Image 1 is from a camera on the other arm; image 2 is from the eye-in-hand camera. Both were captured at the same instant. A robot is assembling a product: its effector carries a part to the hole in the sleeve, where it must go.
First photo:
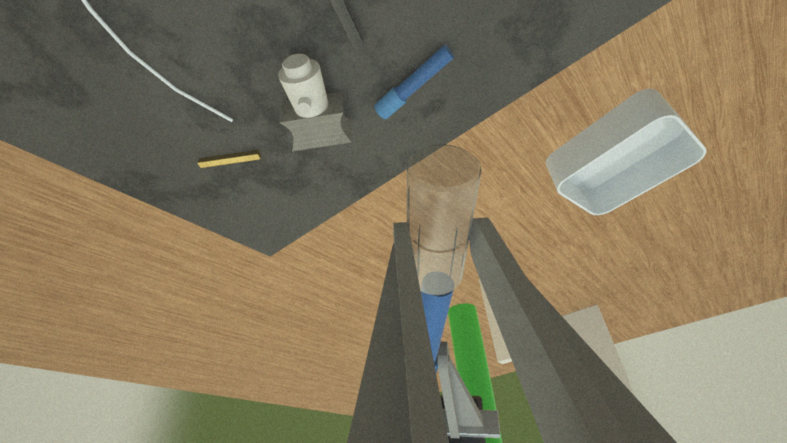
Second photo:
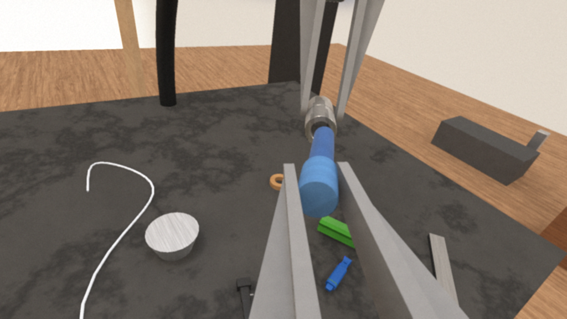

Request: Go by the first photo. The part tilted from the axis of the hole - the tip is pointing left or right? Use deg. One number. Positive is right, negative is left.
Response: +4

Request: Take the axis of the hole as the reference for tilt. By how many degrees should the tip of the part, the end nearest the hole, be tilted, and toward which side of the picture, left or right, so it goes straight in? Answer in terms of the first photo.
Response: 4° to the left

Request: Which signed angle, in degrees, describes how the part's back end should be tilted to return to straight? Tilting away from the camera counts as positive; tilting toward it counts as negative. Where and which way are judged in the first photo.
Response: +5°

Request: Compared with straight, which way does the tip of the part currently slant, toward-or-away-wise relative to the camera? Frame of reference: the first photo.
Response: Away from the camera
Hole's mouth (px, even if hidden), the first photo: x=434, y=271
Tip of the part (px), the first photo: x=438, y=283
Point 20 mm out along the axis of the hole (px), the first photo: x=431, y=299
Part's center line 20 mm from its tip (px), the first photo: x=432, y=312
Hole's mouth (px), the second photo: x=320, y=131
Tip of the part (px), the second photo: x=324, y=136
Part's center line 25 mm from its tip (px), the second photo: x=322, y=149
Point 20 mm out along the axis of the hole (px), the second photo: x=321, y=143
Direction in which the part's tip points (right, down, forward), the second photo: [0.17, -0.38, 0.91]
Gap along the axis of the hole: 8.3 mm
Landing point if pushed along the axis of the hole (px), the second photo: x=323, y=131
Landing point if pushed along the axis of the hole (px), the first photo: x=439, y=271
